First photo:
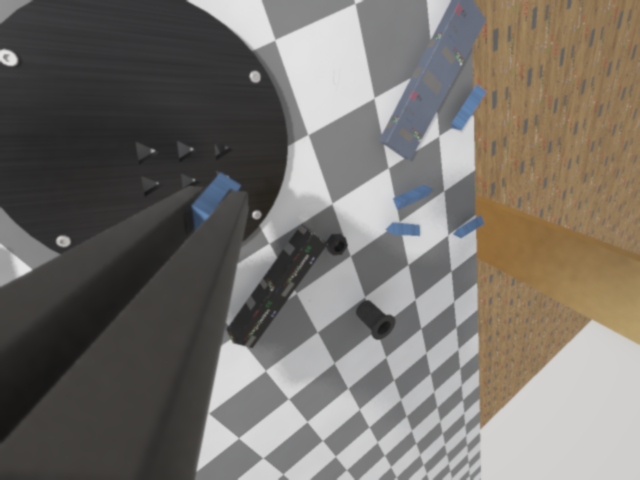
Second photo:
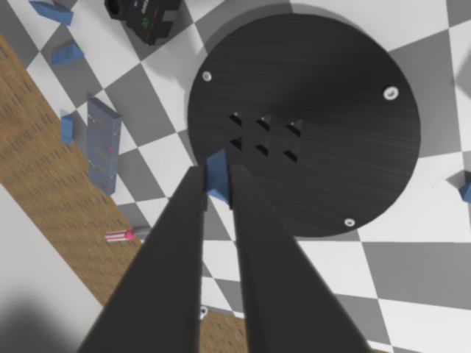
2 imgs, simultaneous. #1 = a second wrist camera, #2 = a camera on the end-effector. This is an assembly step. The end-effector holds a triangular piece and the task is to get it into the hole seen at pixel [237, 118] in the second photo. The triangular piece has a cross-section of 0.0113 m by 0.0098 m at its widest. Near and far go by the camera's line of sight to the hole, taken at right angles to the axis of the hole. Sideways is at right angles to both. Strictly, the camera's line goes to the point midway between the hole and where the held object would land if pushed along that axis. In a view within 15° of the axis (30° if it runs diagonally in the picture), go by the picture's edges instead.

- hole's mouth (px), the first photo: (223, 180)
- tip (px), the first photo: (227, 183)
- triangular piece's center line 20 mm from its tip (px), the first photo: (215, 200)
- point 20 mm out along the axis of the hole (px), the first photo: (233, 190)
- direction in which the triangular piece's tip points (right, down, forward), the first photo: [0.03, -0.52, 0.86]
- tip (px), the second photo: (218, 157)
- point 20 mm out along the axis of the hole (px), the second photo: (222, 128)
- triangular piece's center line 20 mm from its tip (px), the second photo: (219, 174)
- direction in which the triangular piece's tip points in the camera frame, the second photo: [-0.09, -0.46, 0.88]
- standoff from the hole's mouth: 37.9 mm
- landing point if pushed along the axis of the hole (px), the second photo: (247, 134)
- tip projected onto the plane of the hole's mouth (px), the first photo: (208, 165)

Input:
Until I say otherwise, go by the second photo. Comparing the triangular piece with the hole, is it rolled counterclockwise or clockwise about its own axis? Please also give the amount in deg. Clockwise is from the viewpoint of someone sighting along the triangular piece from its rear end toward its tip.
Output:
0 degrees

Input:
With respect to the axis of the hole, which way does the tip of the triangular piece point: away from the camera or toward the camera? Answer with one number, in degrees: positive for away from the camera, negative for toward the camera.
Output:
28

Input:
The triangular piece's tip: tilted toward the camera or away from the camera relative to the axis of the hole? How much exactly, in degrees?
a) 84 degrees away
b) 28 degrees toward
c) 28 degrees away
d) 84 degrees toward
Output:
c

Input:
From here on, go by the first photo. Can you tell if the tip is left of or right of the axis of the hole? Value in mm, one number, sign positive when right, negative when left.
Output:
-6.7

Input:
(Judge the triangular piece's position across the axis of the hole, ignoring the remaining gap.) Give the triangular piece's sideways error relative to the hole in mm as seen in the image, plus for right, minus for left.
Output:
-6.7 mm
